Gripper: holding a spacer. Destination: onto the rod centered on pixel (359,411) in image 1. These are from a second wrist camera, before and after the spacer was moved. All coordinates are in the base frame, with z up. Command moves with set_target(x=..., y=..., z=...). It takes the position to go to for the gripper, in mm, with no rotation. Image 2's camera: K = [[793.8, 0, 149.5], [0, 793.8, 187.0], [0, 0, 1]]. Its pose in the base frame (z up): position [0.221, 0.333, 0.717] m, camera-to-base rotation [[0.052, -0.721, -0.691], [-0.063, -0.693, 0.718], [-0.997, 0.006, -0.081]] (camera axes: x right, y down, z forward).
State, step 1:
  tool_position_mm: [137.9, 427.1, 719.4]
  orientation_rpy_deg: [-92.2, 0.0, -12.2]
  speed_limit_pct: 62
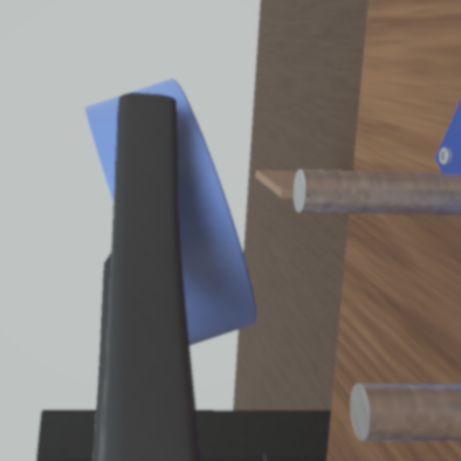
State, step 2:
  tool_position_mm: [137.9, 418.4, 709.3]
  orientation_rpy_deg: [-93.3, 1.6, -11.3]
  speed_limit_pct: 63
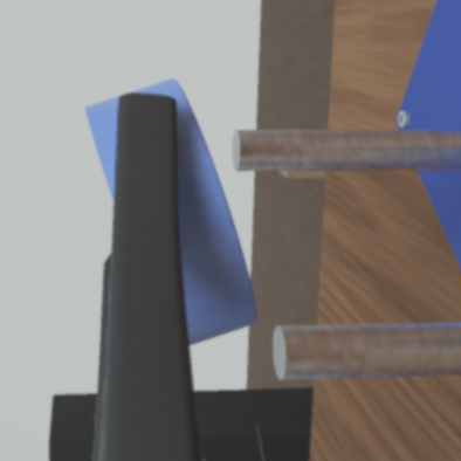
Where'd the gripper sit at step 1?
[137.9, 427.1, 719.4]
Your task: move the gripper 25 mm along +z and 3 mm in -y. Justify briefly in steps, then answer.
Now at [137.9, 418.4, 709.3]
Move by [0.0, -3.0, 25.0]
x: 137.9 + 0.0 = 137.9
y: 418.4 - 3.0 = 415.4
z: 709.3 + 25.0 = 734.3
Final answer: set_target(x=137.9, y=415.4, z=734.3)
